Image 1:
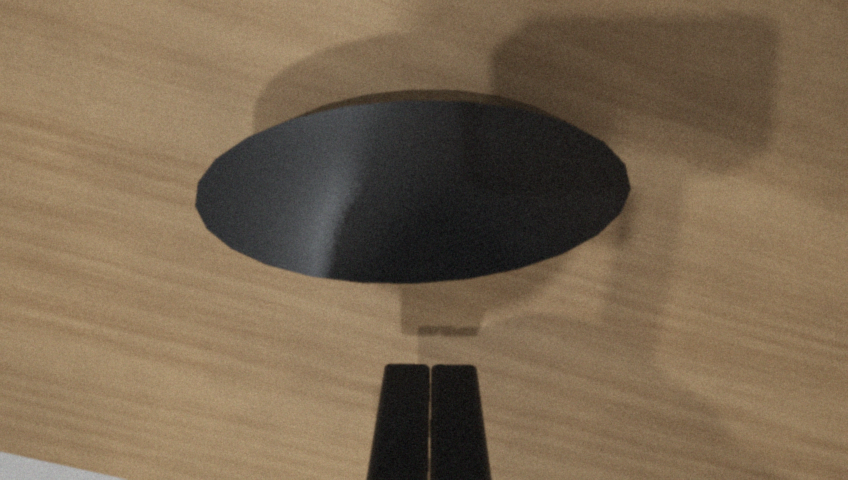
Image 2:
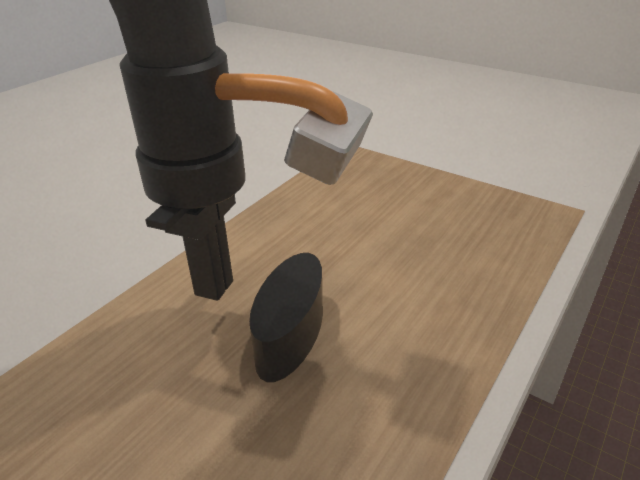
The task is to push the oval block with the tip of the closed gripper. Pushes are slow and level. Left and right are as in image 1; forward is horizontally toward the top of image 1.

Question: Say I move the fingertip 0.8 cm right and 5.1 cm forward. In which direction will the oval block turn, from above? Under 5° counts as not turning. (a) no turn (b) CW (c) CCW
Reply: c

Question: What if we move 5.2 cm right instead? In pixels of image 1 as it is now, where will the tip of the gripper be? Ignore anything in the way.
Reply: (625, 397)
